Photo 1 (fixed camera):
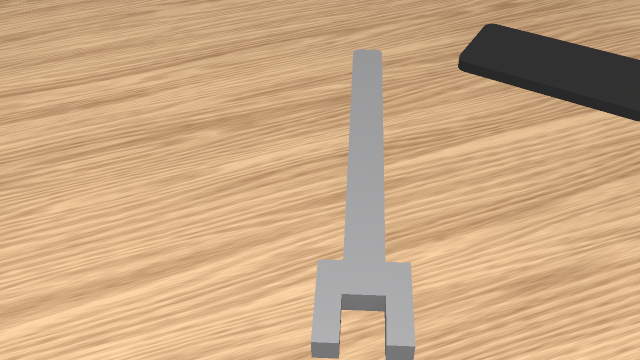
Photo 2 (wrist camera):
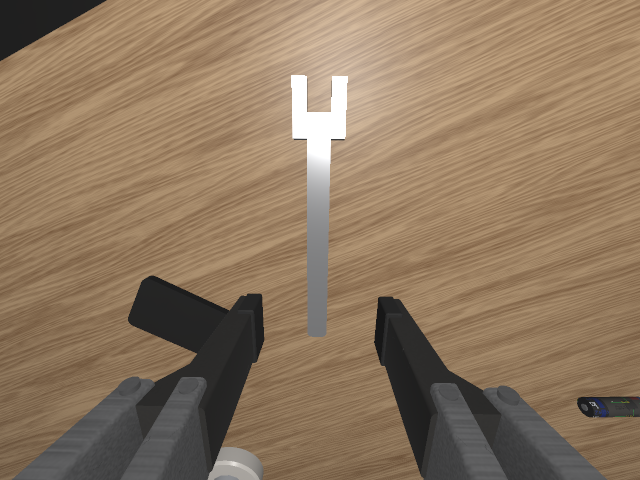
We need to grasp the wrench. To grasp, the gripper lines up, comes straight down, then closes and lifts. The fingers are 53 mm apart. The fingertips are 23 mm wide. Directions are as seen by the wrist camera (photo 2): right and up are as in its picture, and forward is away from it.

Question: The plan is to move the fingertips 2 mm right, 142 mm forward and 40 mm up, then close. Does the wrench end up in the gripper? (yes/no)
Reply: yes

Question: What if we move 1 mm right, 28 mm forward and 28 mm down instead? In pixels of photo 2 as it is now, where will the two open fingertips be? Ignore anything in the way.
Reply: [275, 350] and [365, 352]

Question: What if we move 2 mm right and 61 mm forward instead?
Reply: [285, 291] and [358, 292]
